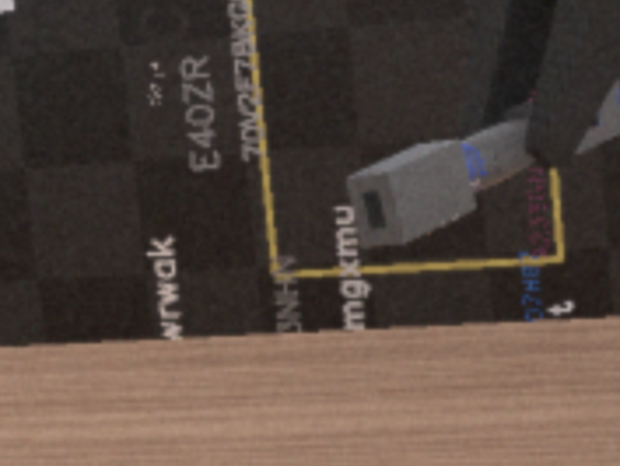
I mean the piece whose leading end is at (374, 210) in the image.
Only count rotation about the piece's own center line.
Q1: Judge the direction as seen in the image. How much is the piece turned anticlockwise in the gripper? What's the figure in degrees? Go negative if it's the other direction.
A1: 6
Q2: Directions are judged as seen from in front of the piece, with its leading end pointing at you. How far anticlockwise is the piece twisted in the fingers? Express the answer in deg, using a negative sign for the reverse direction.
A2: 6
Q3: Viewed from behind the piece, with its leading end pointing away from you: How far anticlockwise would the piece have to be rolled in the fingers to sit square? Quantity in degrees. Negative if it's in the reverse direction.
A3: 6
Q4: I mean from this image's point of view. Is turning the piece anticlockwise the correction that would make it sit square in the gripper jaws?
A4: No
